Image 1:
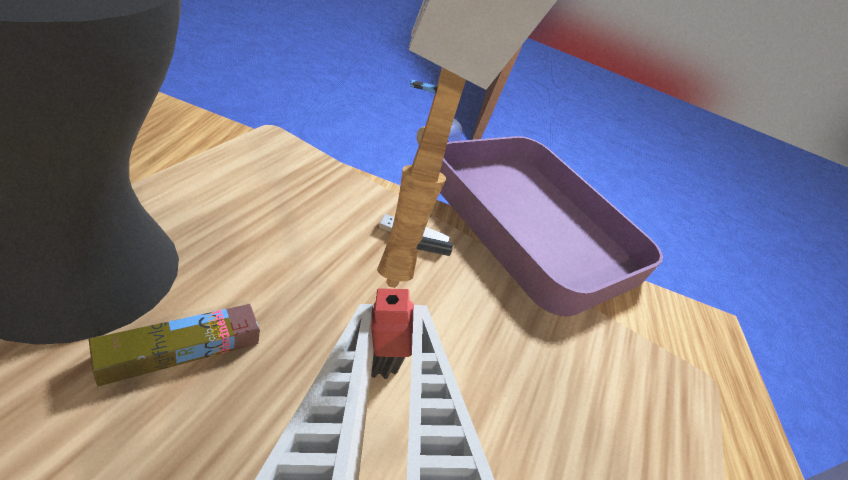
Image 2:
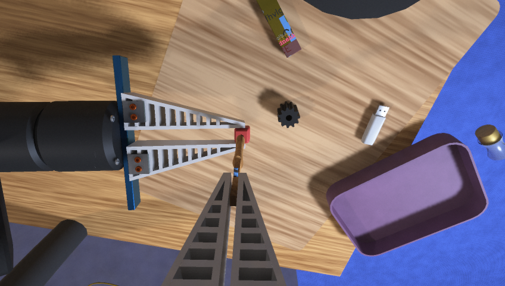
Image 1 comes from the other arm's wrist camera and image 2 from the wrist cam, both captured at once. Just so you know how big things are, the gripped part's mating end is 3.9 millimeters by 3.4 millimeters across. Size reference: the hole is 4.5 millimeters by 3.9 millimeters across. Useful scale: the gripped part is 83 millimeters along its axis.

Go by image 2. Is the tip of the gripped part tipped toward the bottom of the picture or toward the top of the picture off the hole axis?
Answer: Up
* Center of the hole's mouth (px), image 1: (392, 299)
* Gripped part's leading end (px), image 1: (392, 283)
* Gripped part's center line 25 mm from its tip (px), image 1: (410, 221)
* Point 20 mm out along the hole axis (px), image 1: (390, 254)
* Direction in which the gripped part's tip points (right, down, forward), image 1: [-0.24, 0.73, 0.64]
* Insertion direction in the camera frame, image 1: [-0.02, 0.73, 0.68]
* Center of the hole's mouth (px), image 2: (241, 137)
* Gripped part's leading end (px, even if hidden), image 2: (240, 138)
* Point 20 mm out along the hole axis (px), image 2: (239, 141)
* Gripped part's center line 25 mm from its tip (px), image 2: (239, 152)
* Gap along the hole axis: 7.3 mm
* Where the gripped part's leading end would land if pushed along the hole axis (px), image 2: (241, 137)
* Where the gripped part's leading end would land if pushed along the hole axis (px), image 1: (392, 299)
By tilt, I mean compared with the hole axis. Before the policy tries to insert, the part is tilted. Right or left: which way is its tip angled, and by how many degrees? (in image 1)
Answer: Left, 13 degrees
